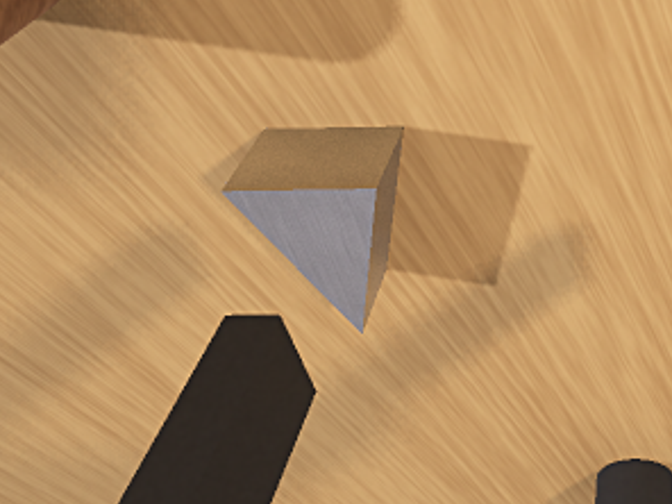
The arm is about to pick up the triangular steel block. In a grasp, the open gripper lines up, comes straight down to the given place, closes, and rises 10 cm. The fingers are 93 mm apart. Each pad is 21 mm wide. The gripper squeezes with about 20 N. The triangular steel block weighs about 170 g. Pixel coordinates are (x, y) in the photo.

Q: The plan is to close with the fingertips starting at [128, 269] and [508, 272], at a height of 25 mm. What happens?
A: The fingers miss it, and close on air.
